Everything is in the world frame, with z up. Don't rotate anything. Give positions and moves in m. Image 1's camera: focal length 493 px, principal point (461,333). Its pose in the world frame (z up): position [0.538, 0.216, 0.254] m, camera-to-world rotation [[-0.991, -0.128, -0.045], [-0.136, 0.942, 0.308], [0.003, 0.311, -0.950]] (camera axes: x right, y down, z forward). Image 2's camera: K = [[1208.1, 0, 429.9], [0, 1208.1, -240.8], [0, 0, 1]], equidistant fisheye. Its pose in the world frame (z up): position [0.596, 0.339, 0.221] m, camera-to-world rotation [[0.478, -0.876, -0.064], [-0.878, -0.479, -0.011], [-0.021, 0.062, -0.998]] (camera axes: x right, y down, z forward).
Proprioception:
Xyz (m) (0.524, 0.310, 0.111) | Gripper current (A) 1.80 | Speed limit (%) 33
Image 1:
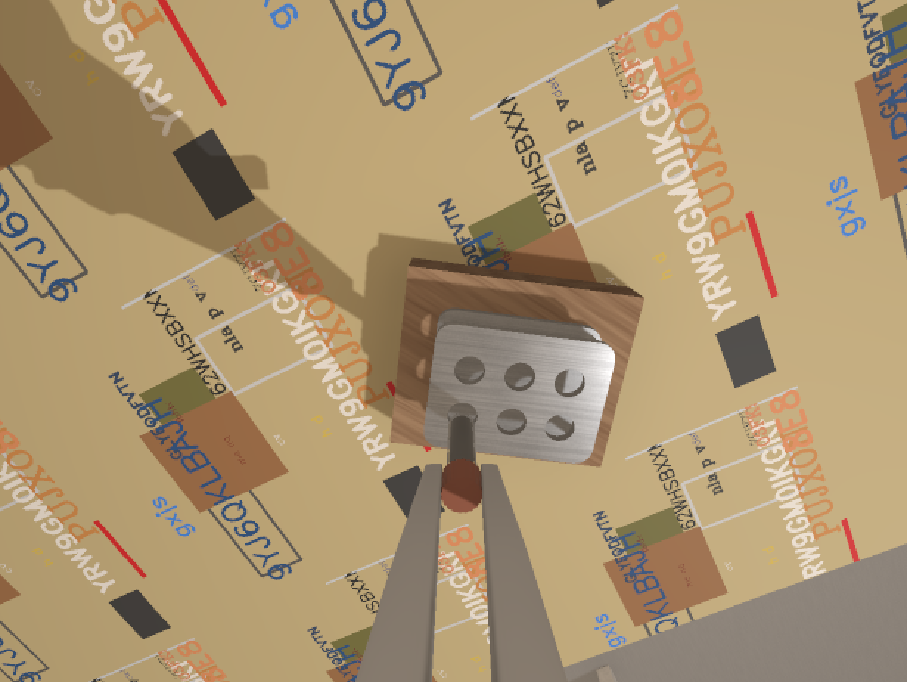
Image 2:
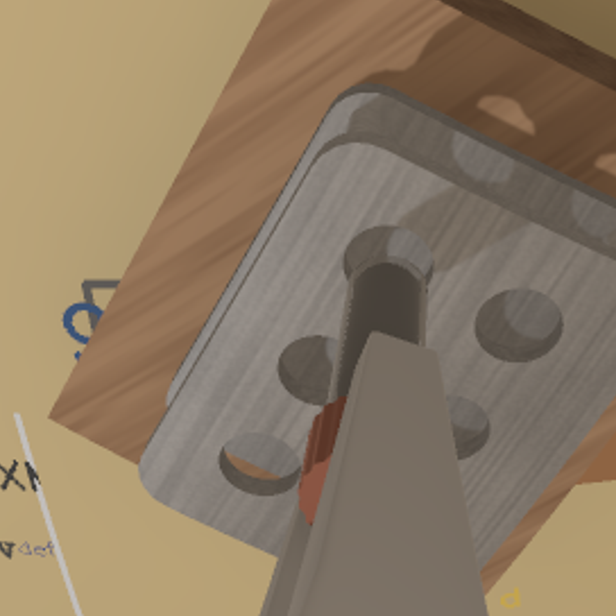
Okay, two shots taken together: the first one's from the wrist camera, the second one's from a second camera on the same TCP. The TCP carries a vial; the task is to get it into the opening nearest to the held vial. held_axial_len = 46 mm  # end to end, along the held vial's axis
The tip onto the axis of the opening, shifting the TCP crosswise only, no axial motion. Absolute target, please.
(0.524, 0.310, 0.111)

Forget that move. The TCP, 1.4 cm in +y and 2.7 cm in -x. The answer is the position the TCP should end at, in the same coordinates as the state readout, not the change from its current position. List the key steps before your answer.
Now at (0.524, 0.310, 0.111)
Move by (-0.027, 0.014, 0.000)
x: 0.524 - 0.027 = 0.497
y: 0.310 + 0.014 = 0.324
z: 0.111 + 0.000 = 0.111
Answer: (0.497, 0.324, 0.111)
